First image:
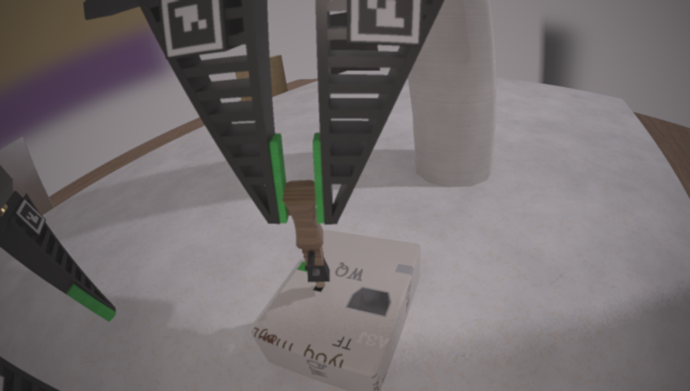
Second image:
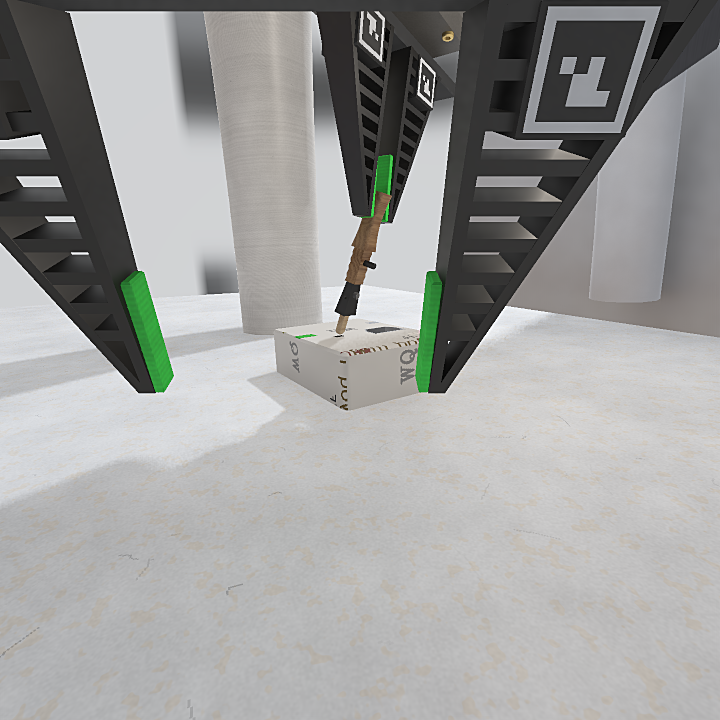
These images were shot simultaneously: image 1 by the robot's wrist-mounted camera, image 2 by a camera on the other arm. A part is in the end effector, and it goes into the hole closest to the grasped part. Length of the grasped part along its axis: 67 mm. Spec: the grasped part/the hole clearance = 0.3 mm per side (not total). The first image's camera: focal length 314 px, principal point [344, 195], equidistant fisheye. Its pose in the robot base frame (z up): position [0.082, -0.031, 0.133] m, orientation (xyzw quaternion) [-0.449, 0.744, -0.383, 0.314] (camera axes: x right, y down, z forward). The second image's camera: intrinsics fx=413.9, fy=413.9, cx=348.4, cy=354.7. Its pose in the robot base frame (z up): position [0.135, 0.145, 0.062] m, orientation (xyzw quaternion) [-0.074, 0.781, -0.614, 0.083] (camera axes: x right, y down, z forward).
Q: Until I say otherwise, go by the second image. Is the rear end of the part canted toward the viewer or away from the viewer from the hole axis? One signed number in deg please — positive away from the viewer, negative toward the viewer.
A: -8

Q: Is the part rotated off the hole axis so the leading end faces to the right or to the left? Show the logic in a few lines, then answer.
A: Leading end at [339, 333]
50 mm back along its center line: [368, 231]
If it were straight, that would be at [334, 227]
The difference has a component of 33.0 px to the right
At about 2.19 px/mm, that's 33.0 / 2.19 = 15.1 mm
Its rear end leans asin(15.1 / 50) = 18° that way, so its leading end points to the left
So: Left
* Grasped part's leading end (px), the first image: [321, 285]
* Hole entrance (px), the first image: [318, 288]
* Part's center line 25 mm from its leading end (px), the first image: [315, 260]
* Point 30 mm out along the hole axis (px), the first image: [305, 239]
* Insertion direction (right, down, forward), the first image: [0.12, 0.85, 0.51]
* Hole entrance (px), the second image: [339, 336]
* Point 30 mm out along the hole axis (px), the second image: [336, 273]
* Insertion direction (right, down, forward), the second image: [0.04, 0.97, 0.23]
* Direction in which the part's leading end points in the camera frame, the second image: [-0.27, 0.90, 0.34]
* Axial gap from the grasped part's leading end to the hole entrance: 1.0 mm
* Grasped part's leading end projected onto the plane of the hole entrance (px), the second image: [339, 335]
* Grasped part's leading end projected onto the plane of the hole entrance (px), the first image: [321, 286]

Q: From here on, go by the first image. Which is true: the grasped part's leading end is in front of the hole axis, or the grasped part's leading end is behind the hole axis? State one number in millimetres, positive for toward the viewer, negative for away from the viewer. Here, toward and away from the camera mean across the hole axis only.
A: -0.6

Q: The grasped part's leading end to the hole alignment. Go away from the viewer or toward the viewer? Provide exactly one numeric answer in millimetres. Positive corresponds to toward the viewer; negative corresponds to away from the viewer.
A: 0.6
